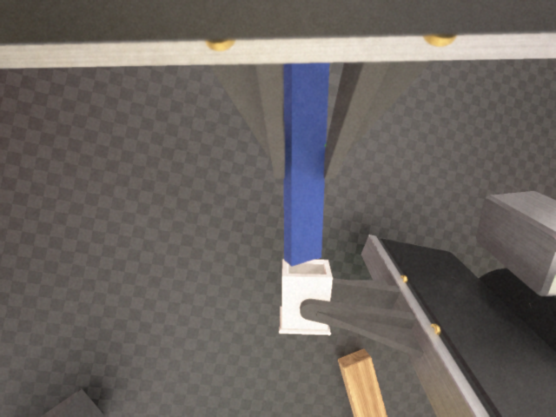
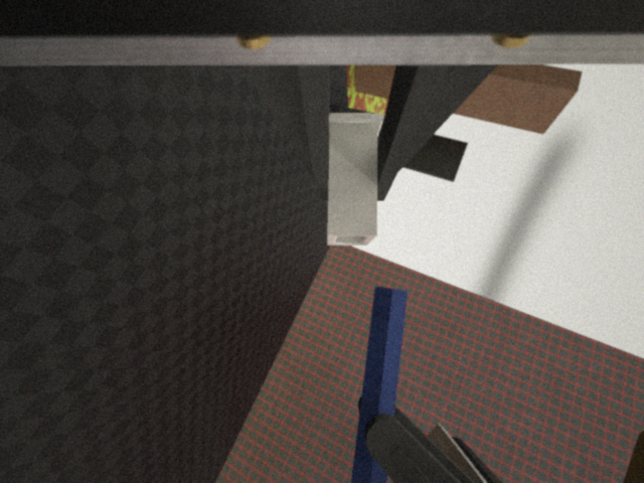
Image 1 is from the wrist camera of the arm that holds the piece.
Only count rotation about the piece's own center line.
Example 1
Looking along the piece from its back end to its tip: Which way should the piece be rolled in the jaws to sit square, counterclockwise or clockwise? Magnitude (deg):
clockwise, 31°
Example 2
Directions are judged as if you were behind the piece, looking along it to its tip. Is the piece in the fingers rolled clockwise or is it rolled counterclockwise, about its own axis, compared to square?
counterclockwise
